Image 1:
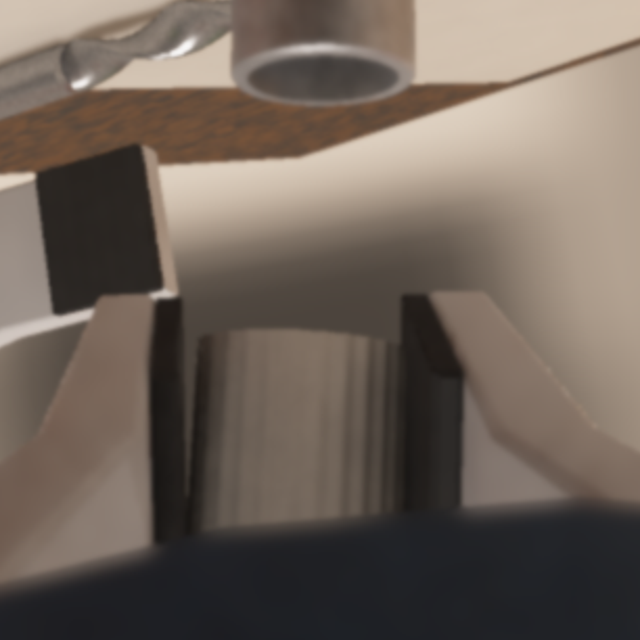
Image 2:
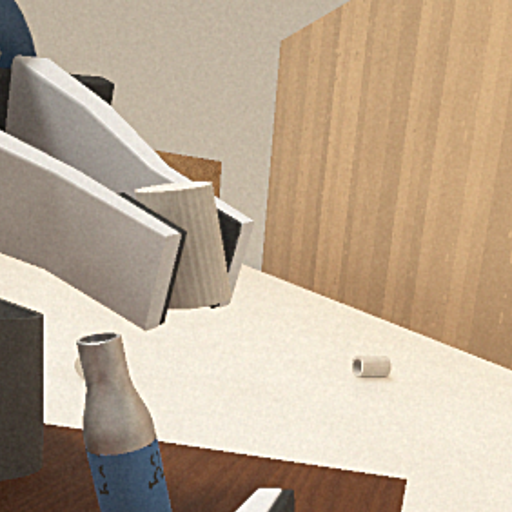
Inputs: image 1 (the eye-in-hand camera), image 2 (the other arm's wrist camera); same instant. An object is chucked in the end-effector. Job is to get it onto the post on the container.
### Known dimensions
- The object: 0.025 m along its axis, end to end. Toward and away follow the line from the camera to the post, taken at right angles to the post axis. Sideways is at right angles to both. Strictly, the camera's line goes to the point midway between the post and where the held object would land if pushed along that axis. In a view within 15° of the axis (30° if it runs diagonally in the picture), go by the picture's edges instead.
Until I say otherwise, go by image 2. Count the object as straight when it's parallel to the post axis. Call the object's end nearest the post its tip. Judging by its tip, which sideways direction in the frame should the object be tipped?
Left
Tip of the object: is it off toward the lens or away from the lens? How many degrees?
Away from the lens, 2°
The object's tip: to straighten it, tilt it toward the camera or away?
Toward, by 2°.
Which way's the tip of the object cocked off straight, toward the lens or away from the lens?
Away
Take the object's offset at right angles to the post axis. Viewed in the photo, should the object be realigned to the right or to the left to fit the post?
Left
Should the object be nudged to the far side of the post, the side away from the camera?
Yes
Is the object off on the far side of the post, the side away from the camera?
No
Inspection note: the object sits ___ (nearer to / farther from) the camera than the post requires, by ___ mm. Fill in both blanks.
Nearer to, 22.7 mm
